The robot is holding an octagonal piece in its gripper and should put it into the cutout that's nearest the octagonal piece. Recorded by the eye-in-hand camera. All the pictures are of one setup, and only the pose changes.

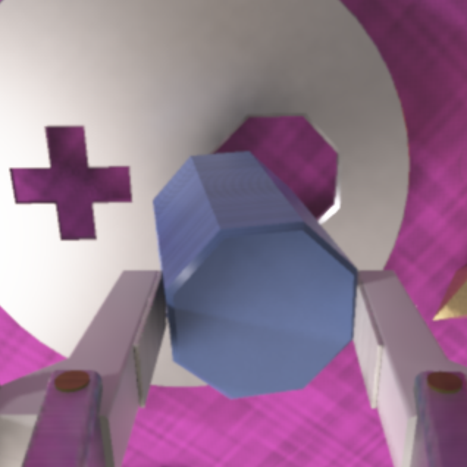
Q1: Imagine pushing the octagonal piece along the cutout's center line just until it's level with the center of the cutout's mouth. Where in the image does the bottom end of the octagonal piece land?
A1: (220, 195)
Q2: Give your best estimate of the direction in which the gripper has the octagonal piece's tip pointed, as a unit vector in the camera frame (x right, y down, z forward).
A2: [-0.18, -0.44, 0.88]
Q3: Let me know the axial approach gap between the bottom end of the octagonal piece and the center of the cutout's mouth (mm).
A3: 21.1 mm

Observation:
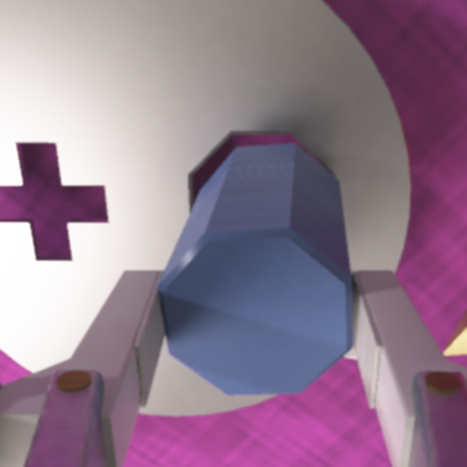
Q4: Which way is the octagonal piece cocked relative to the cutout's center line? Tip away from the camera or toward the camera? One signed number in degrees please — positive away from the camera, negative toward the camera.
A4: -2.4
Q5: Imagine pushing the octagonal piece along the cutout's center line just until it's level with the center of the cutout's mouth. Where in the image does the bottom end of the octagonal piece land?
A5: (271, 204)
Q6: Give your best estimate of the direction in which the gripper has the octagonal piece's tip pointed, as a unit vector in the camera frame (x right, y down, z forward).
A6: [0.08, -0.49, 0.87]
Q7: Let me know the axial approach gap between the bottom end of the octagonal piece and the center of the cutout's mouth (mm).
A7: 5.1 mm

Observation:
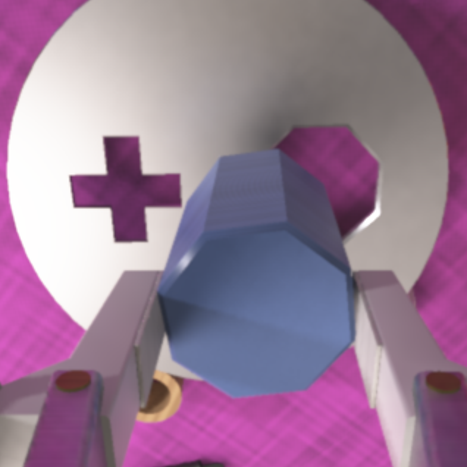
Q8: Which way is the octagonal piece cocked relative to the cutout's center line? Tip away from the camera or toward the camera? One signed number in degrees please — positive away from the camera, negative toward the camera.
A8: 1.0
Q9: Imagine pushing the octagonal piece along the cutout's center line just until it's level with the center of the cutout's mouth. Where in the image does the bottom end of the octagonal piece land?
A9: (255, 186)
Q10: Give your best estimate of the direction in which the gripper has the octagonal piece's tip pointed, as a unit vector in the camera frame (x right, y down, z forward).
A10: [0.01, -0.45, 0.89]
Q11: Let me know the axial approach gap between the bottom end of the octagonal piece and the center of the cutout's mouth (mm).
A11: 28.2 mm
